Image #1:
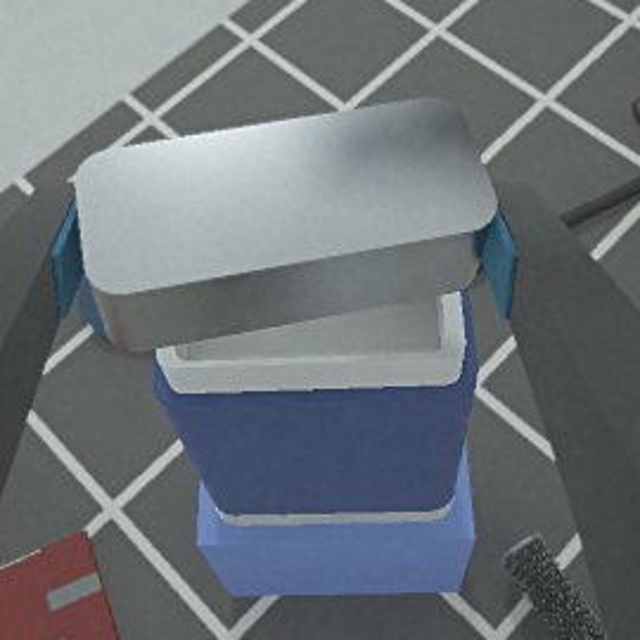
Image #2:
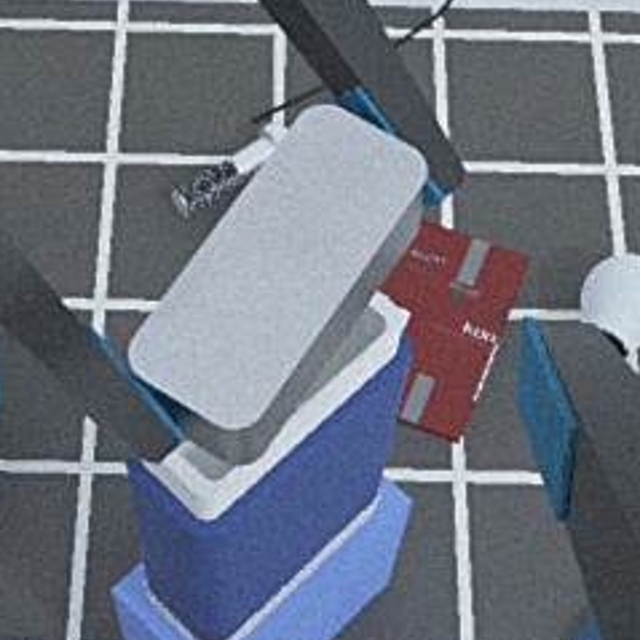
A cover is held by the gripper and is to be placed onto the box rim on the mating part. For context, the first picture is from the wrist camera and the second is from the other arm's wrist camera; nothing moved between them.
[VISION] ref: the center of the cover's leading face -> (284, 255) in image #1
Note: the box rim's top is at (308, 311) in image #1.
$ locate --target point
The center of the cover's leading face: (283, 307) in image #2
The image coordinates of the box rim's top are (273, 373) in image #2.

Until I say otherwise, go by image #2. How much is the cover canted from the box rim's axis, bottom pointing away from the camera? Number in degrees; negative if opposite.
4.5

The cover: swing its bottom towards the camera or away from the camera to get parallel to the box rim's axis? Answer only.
Towards

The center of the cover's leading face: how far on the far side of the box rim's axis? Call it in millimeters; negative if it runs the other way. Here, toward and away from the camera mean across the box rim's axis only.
2

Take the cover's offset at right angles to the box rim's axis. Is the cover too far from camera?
Yes

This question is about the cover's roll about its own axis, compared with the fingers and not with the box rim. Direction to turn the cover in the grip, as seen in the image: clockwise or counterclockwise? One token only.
clockwise

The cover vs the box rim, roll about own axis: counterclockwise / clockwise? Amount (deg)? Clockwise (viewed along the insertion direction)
Counterclockwise, 11.8°

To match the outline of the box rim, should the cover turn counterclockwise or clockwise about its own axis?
Clockwise

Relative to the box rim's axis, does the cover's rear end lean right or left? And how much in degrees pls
Left, 2.5°
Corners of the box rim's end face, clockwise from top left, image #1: (162, 268), (456, 256), (467, 357), (154, 368)
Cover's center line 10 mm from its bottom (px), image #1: (284, 222)
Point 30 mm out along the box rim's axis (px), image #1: (295, 228)
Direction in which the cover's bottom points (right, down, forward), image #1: [0.00, 0.54, 0.84]
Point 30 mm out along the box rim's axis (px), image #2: (276, 297)
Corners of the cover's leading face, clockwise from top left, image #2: (315, 150), (430, 214), (248, 478), (129, 403)
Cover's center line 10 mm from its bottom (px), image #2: (282, 283)
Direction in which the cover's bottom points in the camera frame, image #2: [0.04, 0.38, 0.93]
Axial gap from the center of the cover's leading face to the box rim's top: 23 mm
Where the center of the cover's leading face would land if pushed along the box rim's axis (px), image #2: (279, 363)
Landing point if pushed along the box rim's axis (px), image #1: (295, 314)

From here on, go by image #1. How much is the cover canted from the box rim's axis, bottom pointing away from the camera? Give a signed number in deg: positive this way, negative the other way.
-0.5
